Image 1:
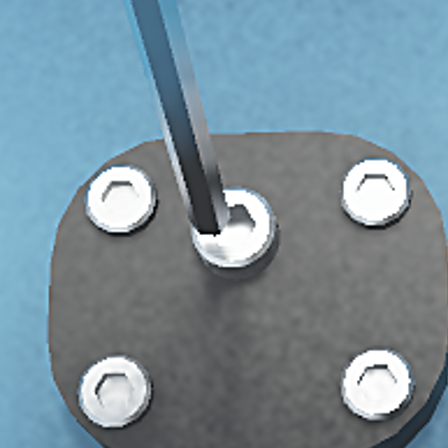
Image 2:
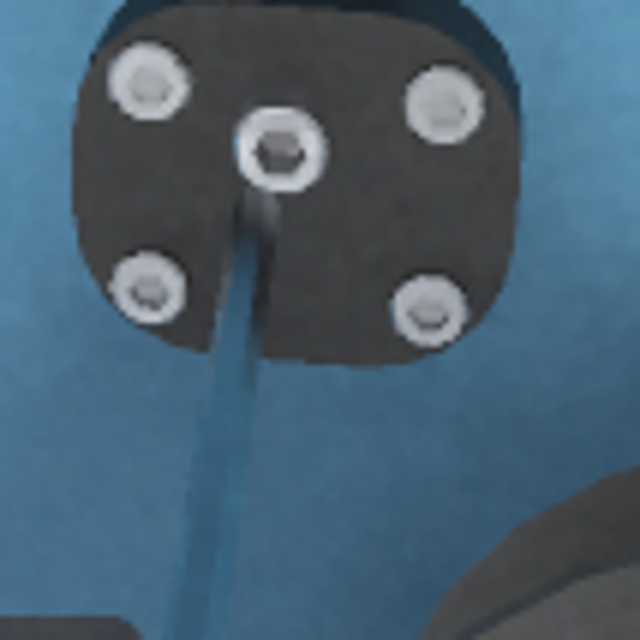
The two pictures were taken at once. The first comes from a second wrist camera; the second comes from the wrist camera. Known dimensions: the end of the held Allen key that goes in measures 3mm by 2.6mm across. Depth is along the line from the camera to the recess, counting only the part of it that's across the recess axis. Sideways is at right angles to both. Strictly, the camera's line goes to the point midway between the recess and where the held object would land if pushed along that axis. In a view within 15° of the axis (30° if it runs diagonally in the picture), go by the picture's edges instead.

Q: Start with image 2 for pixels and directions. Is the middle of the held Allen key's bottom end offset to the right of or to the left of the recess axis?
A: Left
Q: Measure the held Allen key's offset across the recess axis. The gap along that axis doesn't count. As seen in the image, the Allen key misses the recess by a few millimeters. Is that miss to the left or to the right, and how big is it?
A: To the left, 0.7 mm
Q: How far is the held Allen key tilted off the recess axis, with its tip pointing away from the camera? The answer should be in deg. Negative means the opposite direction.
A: 3
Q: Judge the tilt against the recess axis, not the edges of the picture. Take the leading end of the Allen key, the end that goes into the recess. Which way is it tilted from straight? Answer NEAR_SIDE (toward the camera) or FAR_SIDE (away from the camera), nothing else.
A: FAR_SIDE
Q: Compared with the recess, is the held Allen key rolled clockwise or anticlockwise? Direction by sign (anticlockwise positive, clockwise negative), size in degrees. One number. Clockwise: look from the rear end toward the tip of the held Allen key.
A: 4
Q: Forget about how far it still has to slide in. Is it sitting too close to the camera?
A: No
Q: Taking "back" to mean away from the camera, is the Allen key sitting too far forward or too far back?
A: too far back
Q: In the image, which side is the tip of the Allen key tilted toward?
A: Left
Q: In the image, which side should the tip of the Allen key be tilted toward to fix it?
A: Right
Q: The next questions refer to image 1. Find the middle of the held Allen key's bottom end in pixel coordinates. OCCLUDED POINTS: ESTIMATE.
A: (210, 219)
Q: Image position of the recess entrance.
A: (232, 225)
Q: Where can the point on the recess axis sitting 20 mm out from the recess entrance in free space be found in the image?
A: (195, 139)
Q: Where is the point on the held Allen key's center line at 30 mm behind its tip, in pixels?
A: (162, 48)
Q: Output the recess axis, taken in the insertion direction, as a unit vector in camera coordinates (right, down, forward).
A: [0.02, 0.33, 0.94]
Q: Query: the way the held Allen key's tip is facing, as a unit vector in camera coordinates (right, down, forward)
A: [-0.01, 0.38, 0.92]
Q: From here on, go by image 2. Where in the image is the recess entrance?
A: (279, 154)
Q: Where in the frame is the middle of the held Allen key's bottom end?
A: (257, 205)
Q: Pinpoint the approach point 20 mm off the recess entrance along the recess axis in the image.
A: (250, 294)
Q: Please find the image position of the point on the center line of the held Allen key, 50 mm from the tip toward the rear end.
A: (199, 599)
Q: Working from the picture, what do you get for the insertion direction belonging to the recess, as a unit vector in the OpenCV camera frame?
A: [0.05, -0.63, 0.78]
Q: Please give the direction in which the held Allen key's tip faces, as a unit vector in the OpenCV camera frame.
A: [0.01, -0.59, 0.81]
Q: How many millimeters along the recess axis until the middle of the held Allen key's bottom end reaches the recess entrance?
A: 5.5 mm
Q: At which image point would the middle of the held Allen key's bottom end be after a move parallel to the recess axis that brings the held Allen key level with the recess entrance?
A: (265, 169)
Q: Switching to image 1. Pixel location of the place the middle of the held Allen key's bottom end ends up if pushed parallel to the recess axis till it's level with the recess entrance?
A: (219, 240)
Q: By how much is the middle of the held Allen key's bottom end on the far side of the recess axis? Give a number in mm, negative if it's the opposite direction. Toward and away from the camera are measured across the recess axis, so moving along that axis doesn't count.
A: -0.7
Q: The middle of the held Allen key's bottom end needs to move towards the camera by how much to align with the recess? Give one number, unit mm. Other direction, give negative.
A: -0.7
